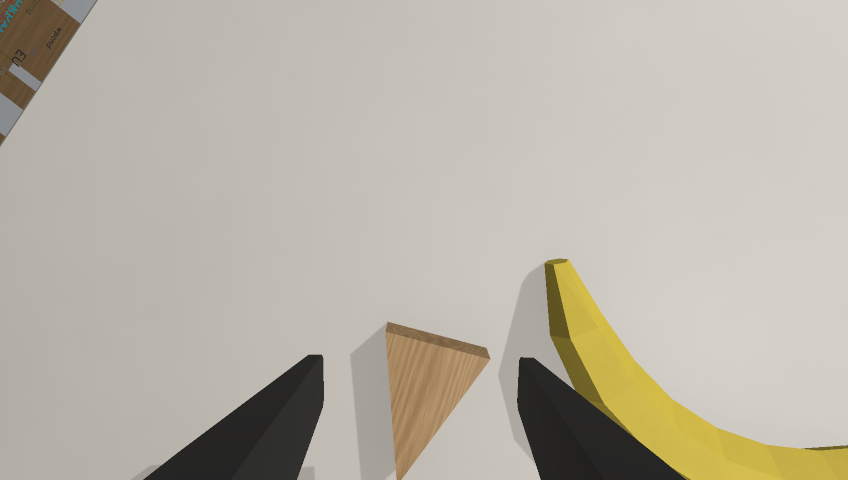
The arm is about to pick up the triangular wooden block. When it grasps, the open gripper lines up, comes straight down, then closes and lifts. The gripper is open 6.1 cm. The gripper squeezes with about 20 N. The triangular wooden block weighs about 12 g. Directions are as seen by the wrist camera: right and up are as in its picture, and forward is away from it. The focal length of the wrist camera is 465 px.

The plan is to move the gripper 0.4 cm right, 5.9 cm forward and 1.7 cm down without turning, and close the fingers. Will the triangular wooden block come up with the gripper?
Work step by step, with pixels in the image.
Open fingertips: (360, 376) and (499, 378)
Their height above the table: 0.6 cm
Way in: clear.
The fingers overlap it by 0.7 cm from their tips.
Width at the pads: 4.0 cm
Once gripped, the pads press on it about 20° from head-on.
Weight: about 12 g
Center of mass: (423, 386), 0.6 cm horizontally from the middle of where it's gripped
The pads can hold that.
Answer: Yes
